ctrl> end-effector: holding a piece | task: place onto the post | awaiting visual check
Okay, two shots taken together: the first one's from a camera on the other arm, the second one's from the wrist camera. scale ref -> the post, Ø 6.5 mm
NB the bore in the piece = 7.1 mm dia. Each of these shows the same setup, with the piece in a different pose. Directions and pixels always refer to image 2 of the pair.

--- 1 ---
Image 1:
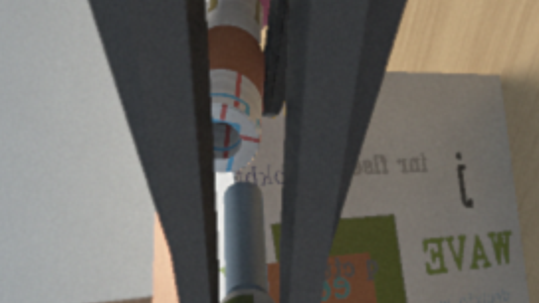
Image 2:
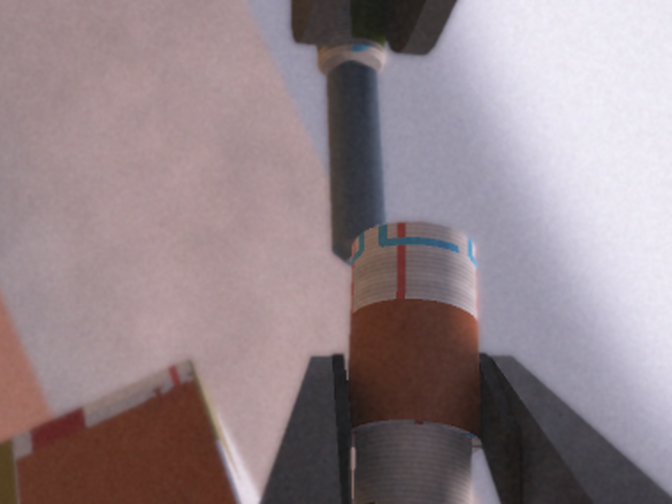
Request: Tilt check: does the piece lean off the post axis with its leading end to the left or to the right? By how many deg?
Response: 4° right

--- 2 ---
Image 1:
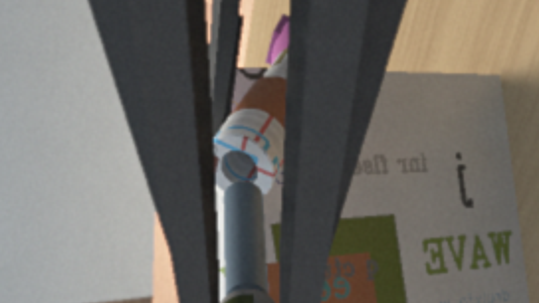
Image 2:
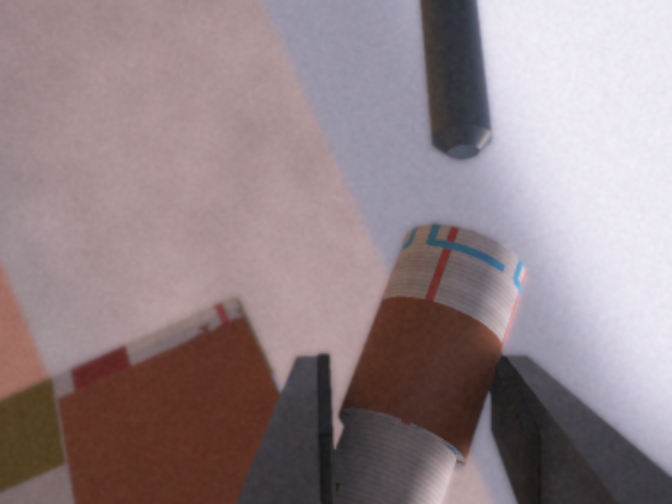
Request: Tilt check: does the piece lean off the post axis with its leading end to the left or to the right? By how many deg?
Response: 22° right

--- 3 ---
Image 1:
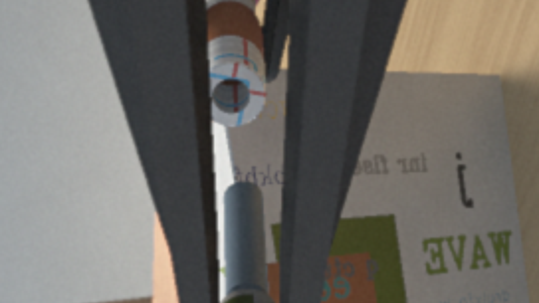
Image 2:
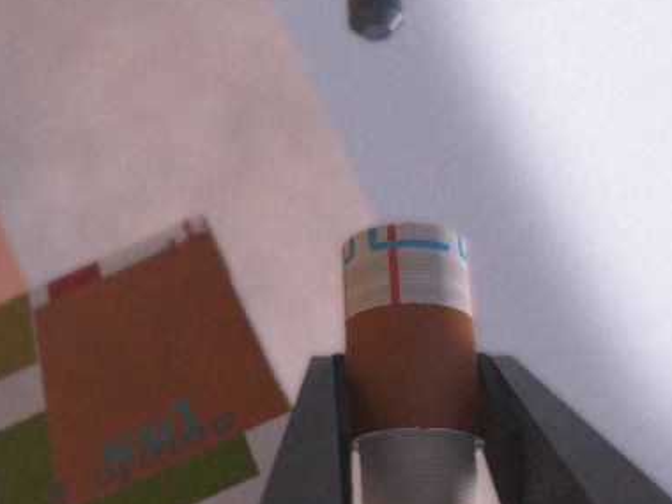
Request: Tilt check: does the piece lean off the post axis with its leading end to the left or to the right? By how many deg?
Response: 0°

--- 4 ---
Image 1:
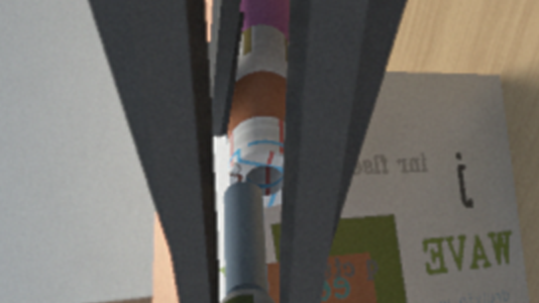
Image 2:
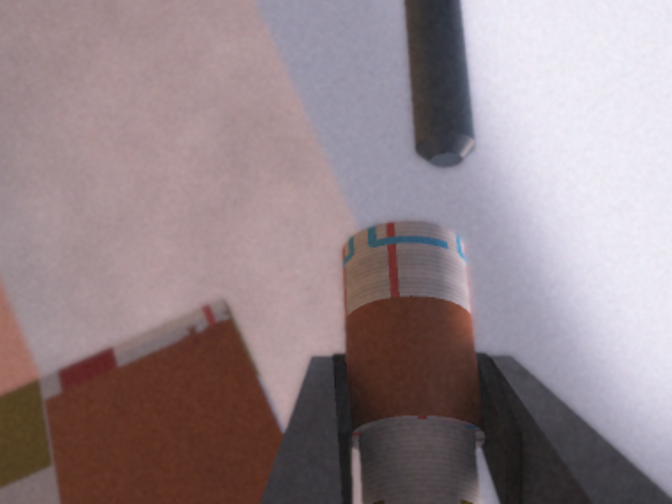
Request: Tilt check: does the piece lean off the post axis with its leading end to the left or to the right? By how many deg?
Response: 0°

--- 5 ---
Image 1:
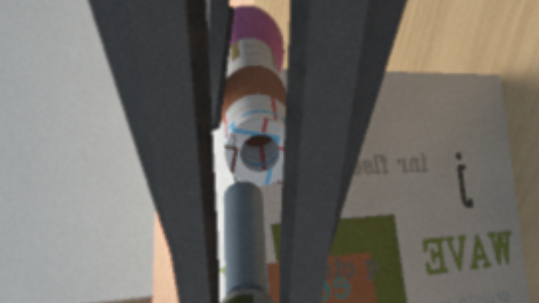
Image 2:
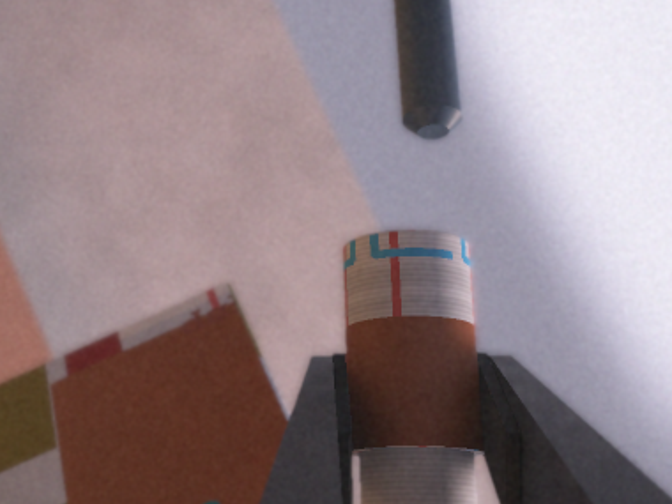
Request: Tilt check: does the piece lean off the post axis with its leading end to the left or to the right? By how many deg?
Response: 1° right

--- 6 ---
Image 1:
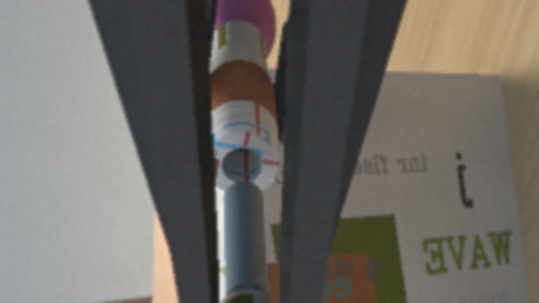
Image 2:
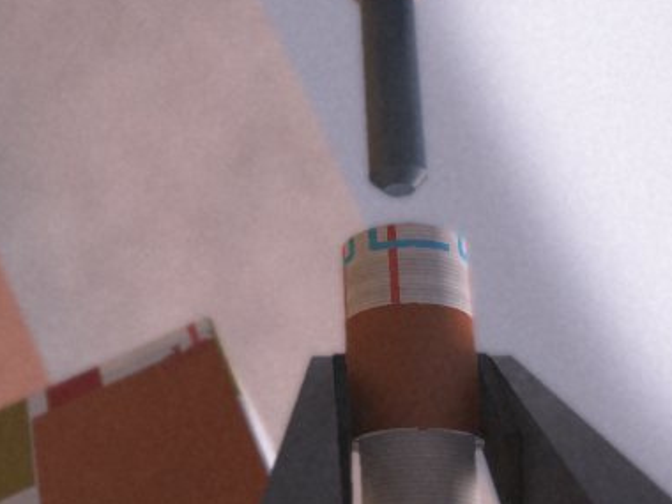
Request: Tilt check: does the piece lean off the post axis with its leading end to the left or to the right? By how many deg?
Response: 0°
